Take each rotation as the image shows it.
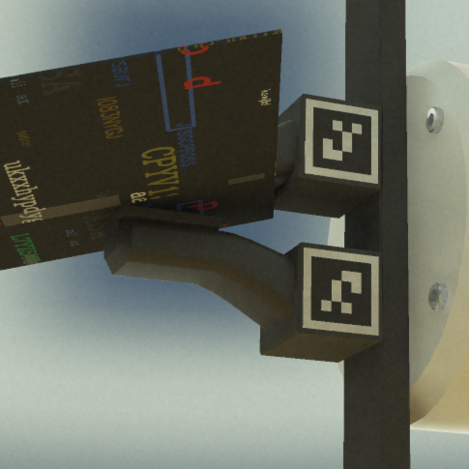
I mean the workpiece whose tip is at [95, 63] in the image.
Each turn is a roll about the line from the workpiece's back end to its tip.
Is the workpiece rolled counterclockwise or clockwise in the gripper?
Counterclockwise
